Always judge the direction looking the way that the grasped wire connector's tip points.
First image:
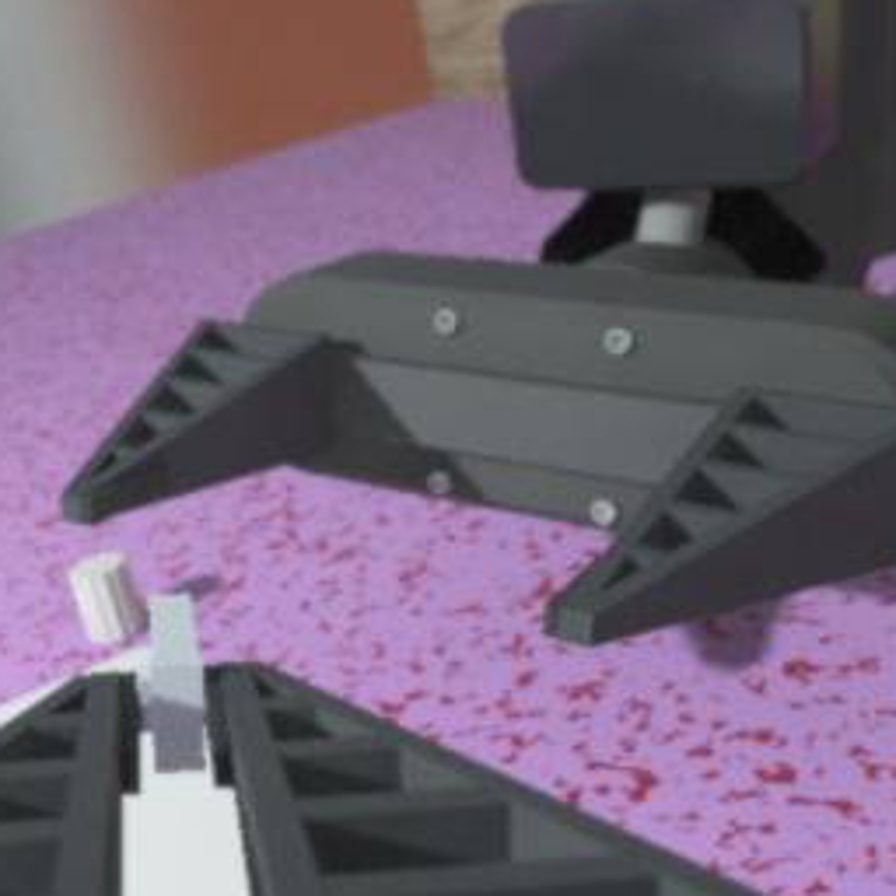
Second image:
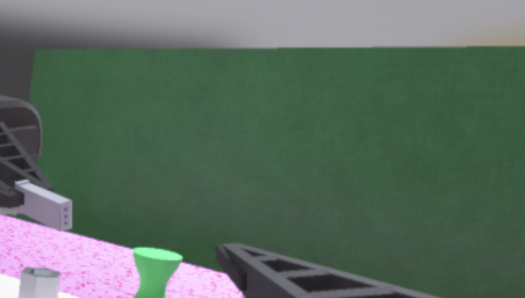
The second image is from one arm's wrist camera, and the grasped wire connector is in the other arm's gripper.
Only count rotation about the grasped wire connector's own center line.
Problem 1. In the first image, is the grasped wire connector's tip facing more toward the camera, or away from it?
Away
